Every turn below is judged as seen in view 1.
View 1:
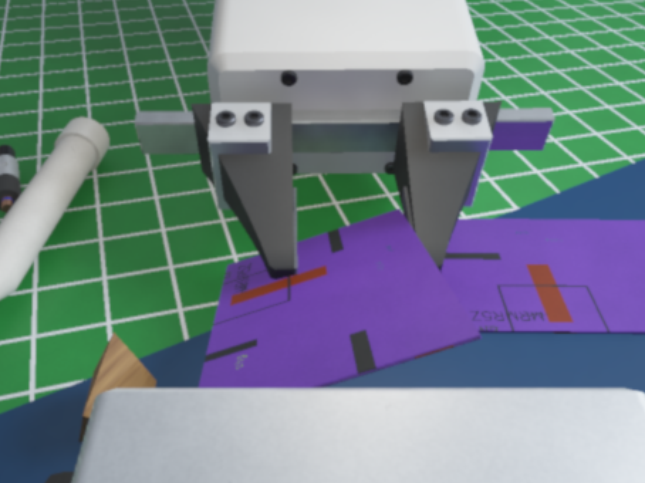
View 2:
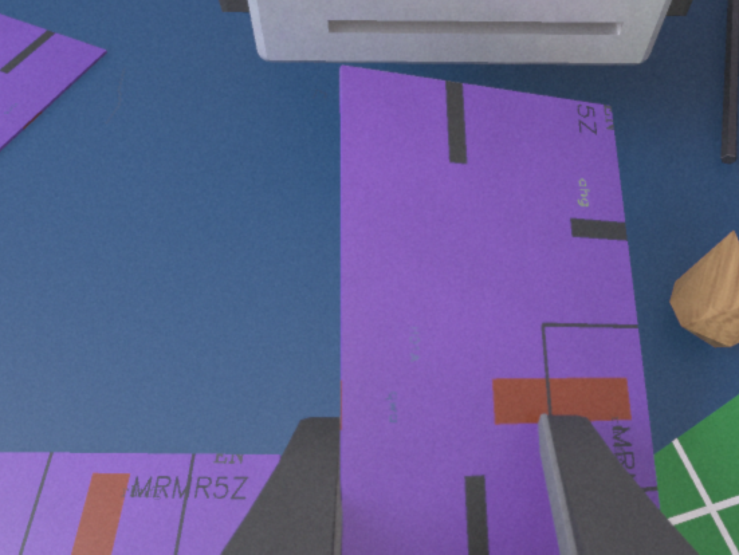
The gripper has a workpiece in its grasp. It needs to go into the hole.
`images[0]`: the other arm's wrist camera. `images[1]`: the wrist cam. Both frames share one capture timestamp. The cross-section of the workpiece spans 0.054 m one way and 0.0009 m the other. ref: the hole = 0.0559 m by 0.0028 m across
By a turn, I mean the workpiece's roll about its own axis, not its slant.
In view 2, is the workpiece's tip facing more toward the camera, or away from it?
away
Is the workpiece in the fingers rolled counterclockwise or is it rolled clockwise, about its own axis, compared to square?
counterclockwise
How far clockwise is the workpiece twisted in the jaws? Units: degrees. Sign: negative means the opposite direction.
-18
